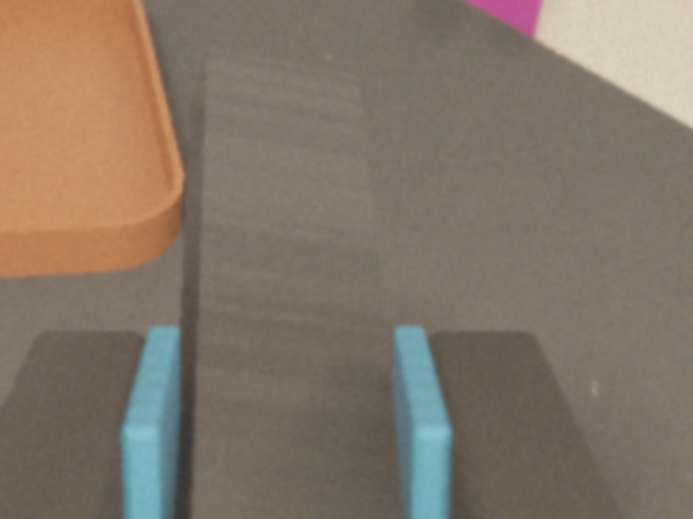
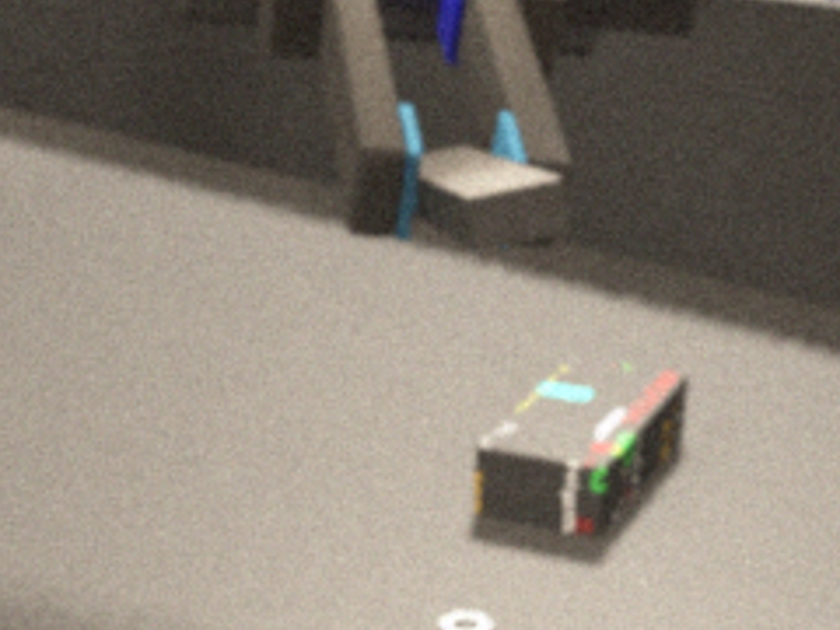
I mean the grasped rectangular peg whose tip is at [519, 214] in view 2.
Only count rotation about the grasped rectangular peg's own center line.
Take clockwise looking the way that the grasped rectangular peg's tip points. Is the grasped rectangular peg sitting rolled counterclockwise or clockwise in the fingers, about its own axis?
Clockwise

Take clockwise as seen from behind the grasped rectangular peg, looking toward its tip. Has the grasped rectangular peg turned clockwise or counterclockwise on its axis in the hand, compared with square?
Clockwise

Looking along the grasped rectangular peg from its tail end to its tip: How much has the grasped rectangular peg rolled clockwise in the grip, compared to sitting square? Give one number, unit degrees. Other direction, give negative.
15
